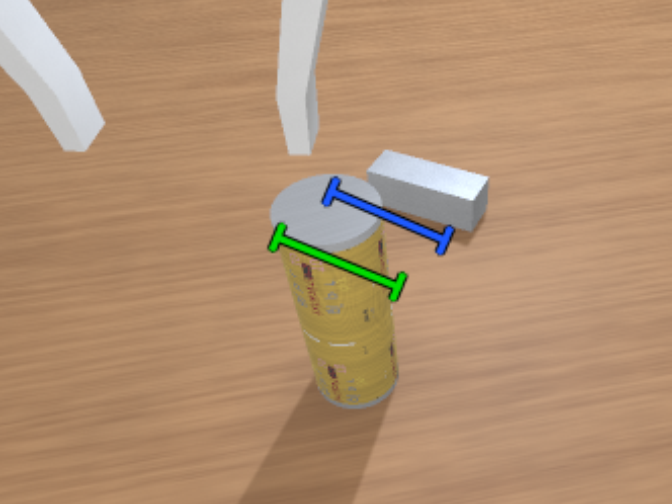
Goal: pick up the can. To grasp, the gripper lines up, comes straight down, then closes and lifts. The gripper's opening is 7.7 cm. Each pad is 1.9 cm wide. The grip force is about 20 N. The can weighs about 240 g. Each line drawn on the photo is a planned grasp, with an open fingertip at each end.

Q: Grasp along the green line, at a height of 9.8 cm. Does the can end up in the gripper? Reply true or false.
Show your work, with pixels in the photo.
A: Open fingertips: (277, 237) and (397, 286)
Way in: clear.
The fingers overlap it by 3.6 cm from their tips.
Width at the pads: 5.2 cm
Once gripped, the pads press on it head-on.
Weight: about 240 g
Center of mass: (344, 303), 0.1 cm horizontally from the middle of where it's gripped
The pads can hold that.
Answer: true
